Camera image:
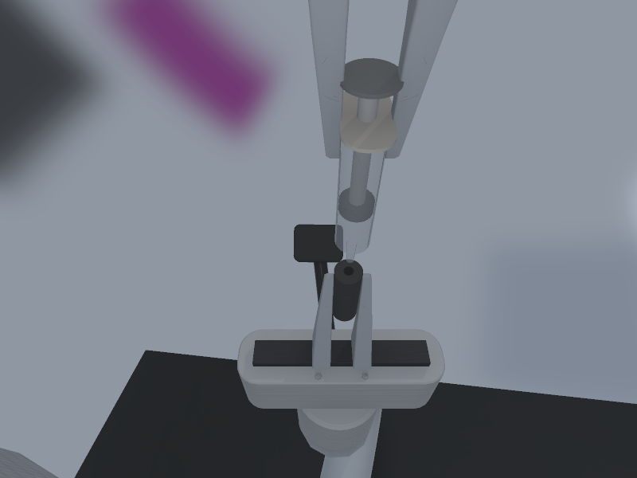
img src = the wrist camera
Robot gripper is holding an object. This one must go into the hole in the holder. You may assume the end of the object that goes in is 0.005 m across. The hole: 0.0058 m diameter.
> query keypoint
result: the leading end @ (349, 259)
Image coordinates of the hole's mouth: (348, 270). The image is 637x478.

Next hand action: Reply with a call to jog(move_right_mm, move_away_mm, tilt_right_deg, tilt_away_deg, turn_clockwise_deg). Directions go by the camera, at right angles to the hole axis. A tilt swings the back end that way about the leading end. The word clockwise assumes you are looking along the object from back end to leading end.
jog(0.0, 0.0, 0, 0, 0)
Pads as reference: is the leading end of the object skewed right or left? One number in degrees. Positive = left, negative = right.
0
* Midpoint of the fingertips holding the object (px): (361, 155)
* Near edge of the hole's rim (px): (348, 275)
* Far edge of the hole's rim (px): (349, 266)
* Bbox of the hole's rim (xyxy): [343, 266, 353, 275]
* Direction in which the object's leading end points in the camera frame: [0.00, 0.60, 0.80]
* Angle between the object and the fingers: 0 degrees
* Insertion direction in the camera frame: [0.00, 0.60, 0.80]
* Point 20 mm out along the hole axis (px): (351, 250)
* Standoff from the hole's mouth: 11.3 mm
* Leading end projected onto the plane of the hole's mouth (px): (348, 270)
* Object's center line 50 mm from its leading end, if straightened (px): (357, 194)
